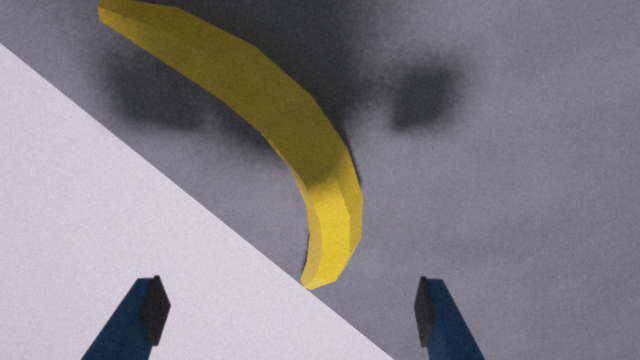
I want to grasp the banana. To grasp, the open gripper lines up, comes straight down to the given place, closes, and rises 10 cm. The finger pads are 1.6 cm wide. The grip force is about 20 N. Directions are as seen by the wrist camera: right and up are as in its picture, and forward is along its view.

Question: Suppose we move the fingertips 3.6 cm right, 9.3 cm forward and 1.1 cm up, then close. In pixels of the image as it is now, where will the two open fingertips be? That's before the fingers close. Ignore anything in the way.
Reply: (296, 224) and (443, 224)

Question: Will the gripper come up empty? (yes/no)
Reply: no

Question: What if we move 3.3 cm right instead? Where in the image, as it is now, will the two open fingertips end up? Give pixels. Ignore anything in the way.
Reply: (272, 290) and (523, 291)

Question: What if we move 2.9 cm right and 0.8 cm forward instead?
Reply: (264, 283) and (500, 284)

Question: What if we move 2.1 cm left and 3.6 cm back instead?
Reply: (14, 331) and (358, 333)

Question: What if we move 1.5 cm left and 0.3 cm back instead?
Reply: (111, 292) and (367, 293)

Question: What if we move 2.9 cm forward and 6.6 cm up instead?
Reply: (194, 98) and (398, 98)

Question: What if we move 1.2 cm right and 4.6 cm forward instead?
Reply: (233, 261) and (419, 262)

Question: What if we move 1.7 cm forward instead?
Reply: (183, 277) and (405, 278)
